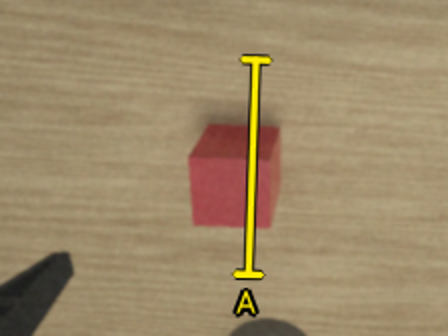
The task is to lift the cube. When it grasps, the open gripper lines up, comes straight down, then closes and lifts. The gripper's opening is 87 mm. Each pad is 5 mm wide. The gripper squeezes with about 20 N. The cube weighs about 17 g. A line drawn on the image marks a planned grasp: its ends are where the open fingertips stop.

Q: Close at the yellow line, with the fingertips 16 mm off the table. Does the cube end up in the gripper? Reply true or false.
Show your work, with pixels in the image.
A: Open fingertips: (248, 274) and (255, 59)
Way in: clear.
The fingers overlap it by 11 mm from their tips.
Width at the pads: 26 mm
Once gripped, the pads press on it head-on.
Weight: about 17 g
Center of mass: (238, 174), 5 mm horizontally from the middle of where it's gripped
The pads can hold that.
Answer: true
